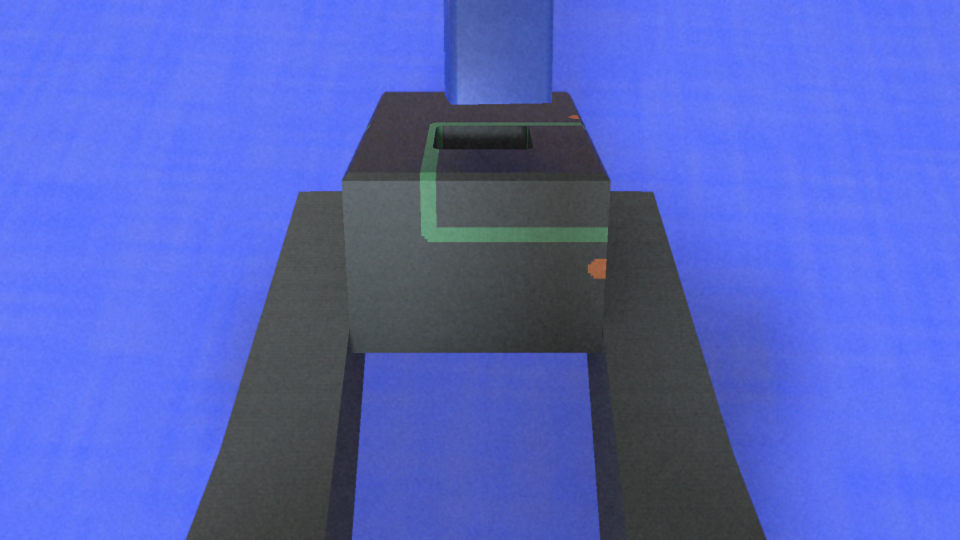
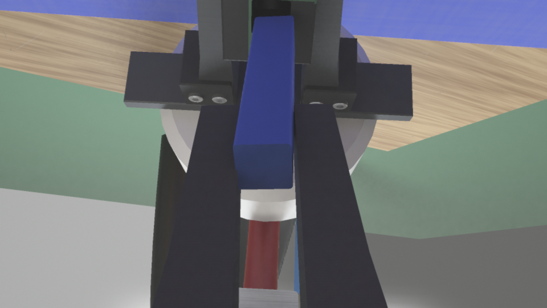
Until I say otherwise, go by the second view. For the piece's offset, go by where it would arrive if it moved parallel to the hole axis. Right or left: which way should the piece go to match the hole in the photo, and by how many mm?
Left, 1 mm
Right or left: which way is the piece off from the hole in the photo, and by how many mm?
Right, 1 mm
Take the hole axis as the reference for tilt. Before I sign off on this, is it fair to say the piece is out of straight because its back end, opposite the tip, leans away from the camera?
No
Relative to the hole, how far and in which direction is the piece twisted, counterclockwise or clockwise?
It's twisted 5.4° counterclockwise.
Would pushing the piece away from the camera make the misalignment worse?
Yes
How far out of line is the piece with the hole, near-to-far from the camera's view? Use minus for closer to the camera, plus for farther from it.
+2 mm
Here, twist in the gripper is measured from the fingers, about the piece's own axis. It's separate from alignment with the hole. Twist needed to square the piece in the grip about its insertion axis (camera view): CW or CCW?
CW
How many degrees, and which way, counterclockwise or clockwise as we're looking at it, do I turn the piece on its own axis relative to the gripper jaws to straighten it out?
3.0 degrees clockwise
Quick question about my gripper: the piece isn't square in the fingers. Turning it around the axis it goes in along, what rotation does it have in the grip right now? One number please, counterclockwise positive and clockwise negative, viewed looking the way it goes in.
3.0°
